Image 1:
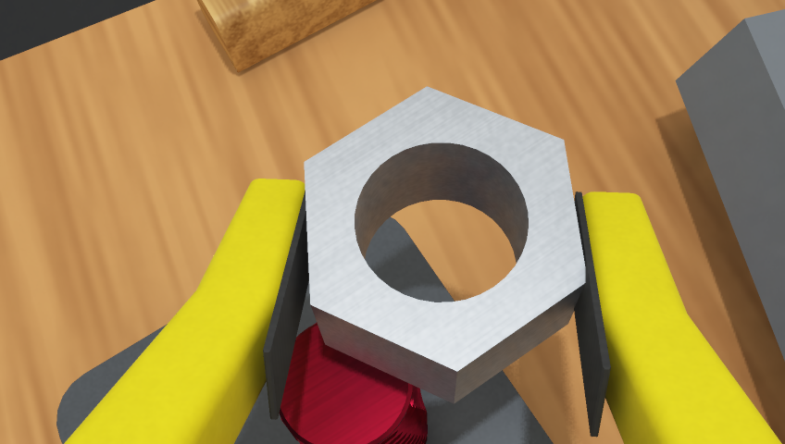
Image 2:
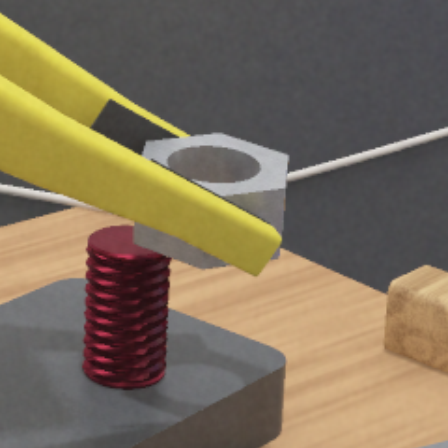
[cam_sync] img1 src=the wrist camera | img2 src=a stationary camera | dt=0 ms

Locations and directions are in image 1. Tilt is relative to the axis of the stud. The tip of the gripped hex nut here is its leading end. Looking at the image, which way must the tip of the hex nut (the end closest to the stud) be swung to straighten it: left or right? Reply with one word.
right
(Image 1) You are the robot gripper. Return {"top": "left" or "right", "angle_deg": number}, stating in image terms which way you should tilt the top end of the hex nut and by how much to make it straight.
{"top": "left", "angle_deg": 3}
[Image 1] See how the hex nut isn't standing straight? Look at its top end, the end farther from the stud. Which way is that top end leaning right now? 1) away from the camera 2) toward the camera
2
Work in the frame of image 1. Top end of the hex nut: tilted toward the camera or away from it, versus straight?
Toward
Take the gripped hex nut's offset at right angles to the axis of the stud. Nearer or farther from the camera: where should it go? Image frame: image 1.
nearer
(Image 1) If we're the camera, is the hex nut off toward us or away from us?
away from us
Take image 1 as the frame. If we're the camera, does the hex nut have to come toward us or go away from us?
toward us
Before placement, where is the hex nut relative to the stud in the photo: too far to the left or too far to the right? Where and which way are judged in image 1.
It's too far to the right.
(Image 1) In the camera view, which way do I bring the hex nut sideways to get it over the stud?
To the left
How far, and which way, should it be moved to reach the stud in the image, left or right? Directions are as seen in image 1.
17 mm left
